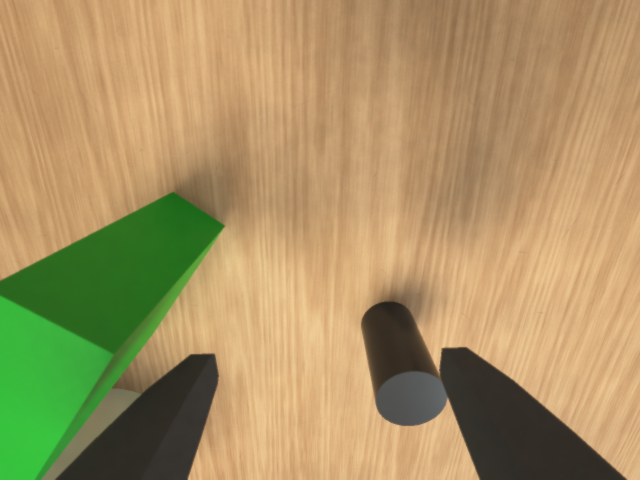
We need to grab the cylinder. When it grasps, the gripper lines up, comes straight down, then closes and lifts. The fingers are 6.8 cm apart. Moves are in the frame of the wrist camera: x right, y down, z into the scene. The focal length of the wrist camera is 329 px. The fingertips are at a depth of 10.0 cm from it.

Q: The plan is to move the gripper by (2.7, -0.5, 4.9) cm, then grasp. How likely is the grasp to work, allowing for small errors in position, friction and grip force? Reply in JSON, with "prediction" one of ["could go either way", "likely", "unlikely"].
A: {"prediction": "could go either way"}

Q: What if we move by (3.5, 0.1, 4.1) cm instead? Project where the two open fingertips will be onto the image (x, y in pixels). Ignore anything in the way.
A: (327, 330) and (486, 326)

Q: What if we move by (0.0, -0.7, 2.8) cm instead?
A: (239, 321) and (414, 316)

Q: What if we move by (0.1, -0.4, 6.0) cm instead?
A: (257, 309) and (397, 305)
